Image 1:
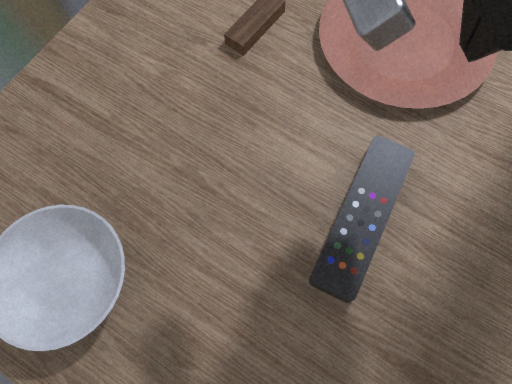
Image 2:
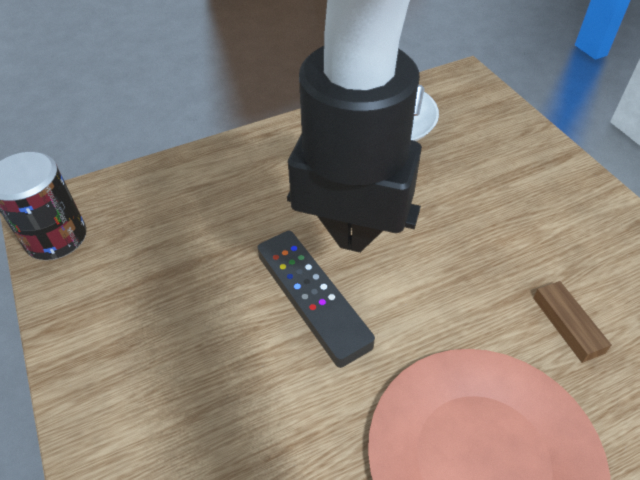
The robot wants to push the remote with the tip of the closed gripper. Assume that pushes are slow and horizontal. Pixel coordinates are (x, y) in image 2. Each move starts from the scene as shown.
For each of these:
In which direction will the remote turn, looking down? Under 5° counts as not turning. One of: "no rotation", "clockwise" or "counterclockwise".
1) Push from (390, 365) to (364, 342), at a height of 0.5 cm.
no rotation
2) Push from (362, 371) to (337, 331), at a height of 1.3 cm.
no rotation
